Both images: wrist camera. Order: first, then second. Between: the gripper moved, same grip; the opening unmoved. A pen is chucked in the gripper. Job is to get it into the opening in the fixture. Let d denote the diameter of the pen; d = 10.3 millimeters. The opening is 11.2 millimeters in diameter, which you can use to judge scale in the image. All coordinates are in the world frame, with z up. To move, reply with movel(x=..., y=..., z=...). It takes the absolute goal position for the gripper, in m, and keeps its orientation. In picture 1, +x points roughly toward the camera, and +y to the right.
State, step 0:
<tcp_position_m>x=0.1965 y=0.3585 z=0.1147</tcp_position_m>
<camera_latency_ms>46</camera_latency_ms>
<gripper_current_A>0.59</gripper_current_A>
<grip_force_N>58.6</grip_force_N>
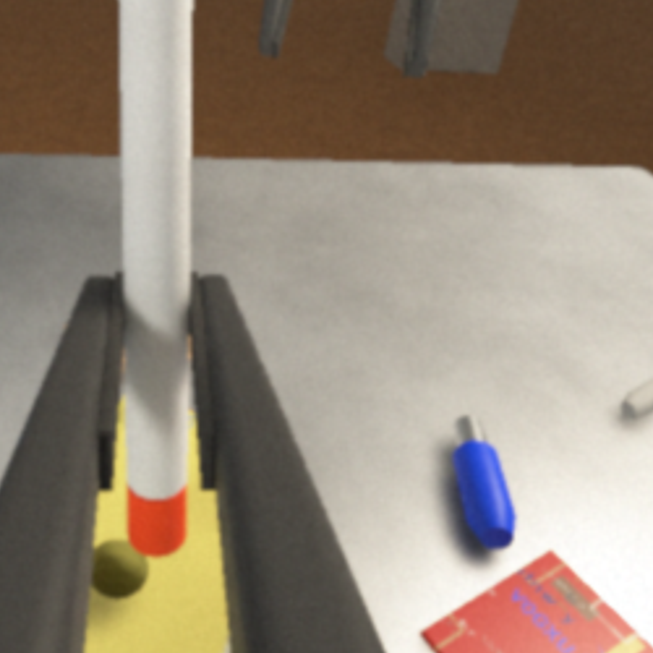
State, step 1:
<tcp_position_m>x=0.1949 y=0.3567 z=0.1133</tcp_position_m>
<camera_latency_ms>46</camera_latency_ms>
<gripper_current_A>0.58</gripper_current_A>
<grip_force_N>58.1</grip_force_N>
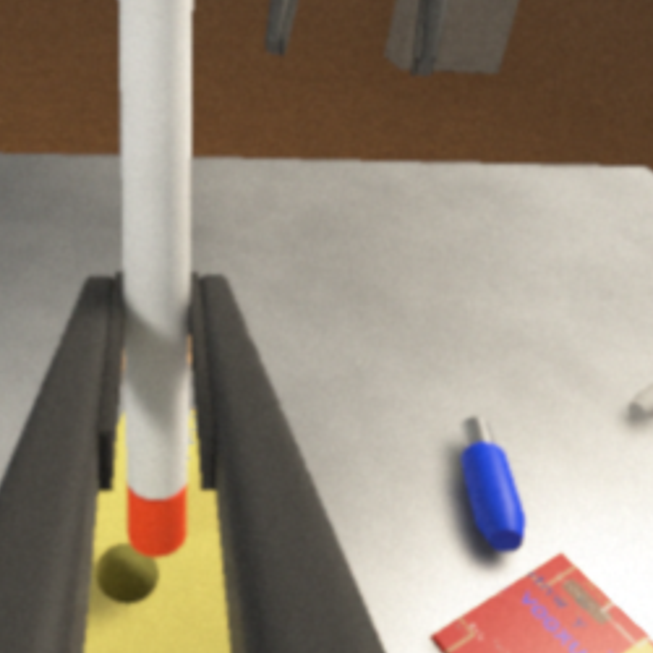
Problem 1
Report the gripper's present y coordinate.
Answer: 0.3567

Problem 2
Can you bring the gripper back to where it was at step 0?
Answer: movel(x=0.1965, y=0.3585, z=0.1147)

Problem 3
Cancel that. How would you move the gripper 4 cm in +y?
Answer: movel(x=0.1949, y=0.3967, z=0.1133)
